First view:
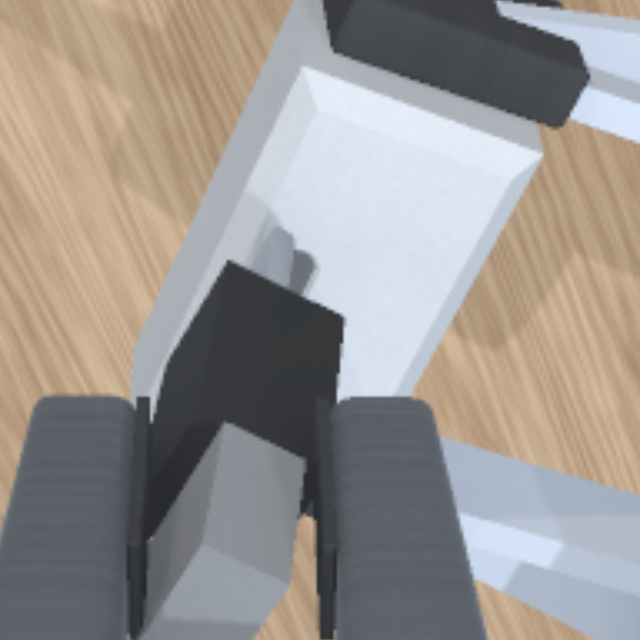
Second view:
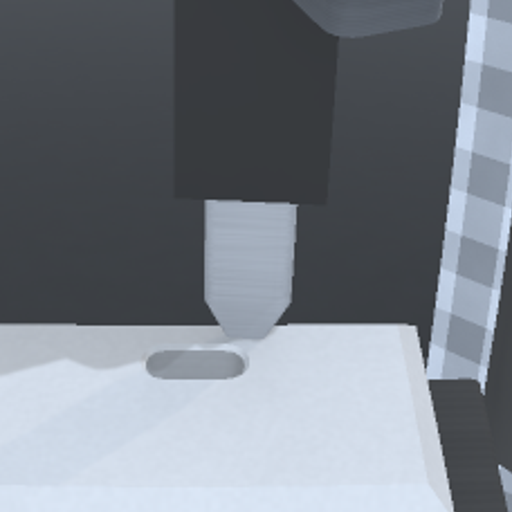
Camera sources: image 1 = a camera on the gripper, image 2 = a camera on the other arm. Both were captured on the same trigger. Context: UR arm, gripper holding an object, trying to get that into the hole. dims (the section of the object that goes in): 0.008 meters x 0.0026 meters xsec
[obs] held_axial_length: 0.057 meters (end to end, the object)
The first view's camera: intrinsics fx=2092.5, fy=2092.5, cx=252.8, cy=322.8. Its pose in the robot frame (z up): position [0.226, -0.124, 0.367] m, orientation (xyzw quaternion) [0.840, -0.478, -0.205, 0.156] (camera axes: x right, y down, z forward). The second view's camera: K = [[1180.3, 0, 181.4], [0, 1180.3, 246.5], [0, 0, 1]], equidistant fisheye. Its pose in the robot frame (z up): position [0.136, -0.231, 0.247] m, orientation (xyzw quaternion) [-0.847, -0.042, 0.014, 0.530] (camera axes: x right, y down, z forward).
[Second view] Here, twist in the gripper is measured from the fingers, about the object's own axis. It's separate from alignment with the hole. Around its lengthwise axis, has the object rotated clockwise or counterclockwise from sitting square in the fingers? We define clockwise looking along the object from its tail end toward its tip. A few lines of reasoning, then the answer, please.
Across its tip, its midline runs from (225, 333) to (266, 335)
Square in the fingers, that would run from (227, 339) to (264, 330)
So it's rolled about 26° clockwise
So: clockwise
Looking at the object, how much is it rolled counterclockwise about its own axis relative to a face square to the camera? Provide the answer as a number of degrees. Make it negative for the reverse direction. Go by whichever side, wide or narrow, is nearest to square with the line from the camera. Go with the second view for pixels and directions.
-1
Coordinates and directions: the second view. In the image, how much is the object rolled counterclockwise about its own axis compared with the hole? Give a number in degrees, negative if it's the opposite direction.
-5
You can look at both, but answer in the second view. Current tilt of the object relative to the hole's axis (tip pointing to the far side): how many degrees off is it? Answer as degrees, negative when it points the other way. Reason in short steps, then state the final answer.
If it were straight, the object would be seen about 47° from end-on
It's seen about 53° from end-on
Its tail end leans 53 - 47 = 6° to the far side, so its tip points to the near side
So: -6
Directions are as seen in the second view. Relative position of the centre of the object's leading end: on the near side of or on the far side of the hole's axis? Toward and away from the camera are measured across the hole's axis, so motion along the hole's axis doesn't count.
far side
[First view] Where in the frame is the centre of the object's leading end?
(271, 242)
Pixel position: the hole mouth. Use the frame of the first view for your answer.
(284, 291)
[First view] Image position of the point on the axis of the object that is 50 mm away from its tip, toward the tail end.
(214, 567)
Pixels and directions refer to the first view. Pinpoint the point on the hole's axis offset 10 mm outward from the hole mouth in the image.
(286, 349)
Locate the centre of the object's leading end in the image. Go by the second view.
(245, 334)
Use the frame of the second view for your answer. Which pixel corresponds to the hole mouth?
(195, 361)
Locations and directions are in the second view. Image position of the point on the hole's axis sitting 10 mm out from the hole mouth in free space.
(196, 278)
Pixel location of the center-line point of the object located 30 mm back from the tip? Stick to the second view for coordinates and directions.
(257, 35)
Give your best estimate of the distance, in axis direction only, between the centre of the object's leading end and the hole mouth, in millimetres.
0.2 mm
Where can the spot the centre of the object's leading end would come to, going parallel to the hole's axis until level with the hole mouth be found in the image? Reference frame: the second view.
(245, 336)
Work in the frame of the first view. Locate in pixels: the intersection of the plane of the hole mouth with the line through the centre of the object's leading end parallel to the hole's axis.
(271, 241)
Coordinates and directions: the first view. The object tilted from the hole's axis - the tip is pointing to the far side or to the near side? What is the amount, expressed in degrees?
far side, 3°
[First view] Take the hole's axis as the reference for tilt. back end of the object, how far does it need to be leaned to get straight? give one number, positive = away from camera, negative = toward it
+3°
